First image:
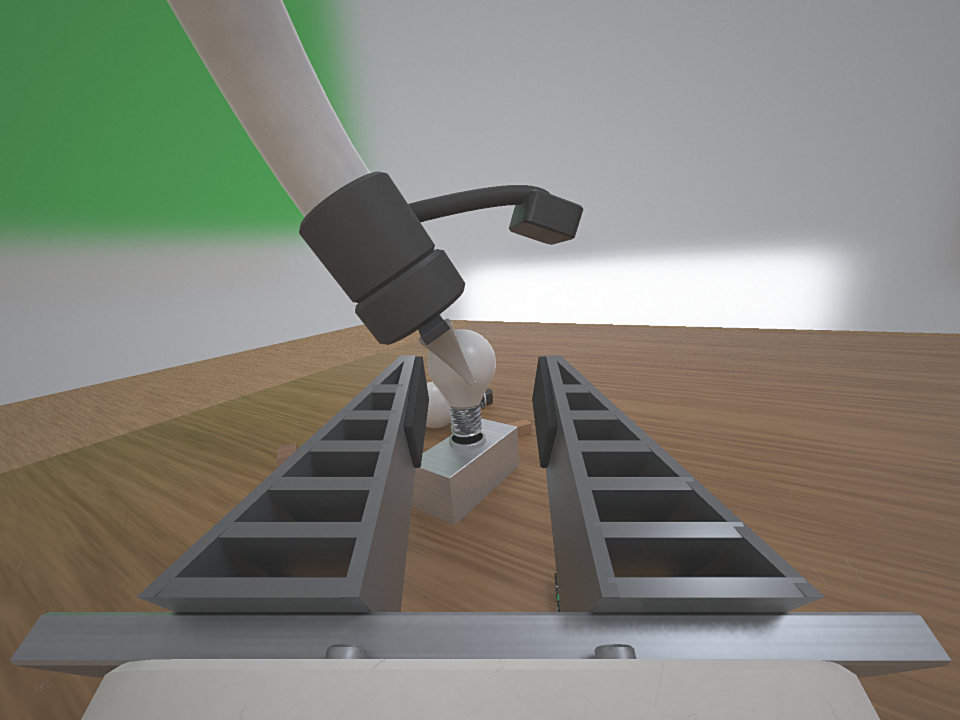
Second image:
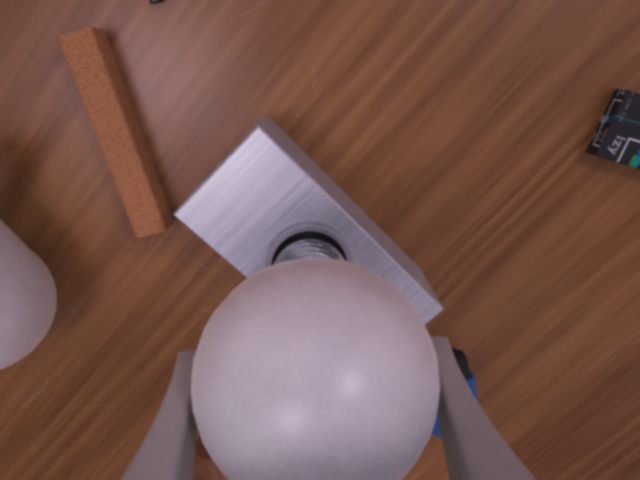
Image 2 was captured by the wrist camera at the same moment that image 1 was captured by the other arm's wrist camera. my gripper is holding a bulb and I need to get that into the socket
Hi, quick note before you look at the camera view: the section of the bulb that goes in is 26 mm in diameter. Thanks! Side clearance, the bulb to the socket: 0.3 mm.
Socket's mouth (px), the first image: (467, 436)
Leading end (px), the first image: (466, 431)
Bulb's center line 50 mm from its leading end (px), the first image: (462, 373)
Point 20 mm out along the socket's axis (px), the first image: (465, 414)
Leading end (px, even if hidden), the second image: (309, 273)
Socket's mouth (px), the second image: (309, 267)
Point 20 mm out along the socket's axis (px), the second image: (310, 292)
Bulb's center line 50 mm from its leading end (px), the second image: (314, 357)
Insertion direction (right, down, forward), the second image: [-0.04, -0.34, 0.94]
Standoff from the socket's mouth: 5 mm
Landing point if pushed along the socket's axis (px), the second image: (309, 267)
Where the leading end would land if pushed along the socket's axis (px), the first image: (467, 436)
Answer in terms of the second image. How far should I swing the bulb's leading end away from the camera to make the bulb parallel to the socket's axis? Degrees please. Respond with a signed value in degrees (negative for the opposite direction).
0
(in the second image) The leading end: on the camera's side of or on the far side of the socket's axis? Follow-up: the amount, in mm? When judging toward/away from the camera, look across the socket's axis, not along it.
0 mm
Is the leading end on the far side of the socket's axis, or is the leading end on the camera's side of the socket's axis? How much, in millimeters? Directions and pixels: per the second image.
0 mm
